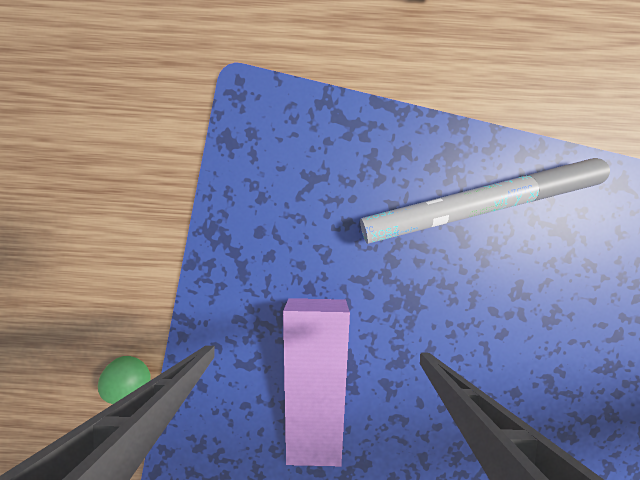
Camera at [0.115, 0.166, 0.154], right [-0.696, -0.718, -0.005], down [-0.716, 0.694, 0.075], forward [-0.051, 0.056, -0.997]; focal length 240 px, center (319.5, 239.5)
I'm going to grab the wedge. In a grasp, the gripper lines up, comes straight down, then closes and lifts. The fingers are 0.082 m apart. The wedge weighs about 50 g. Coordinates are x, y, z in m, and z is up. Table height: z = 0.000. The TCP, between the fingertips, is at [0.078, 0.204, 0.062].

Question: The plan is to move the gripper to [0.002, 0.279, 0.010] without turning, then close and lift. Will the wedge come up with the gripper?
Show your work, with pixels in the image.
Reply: Open fingertips: [254, 466] and [380, 470]
Their height above the table: 0.010 m
Way in: clear.
Between the pads: nothing. They close 0.006 m short of it.
Answer: No
